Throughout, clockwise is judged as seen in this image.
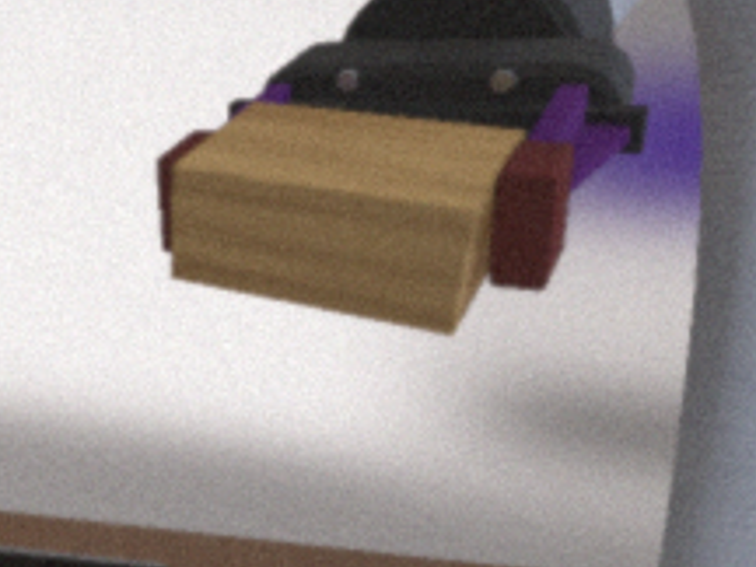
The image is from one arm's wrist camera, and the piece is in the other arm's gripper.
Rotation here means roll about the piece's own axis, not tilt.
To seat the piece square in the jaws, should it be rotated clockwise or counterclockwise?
counterclockwise
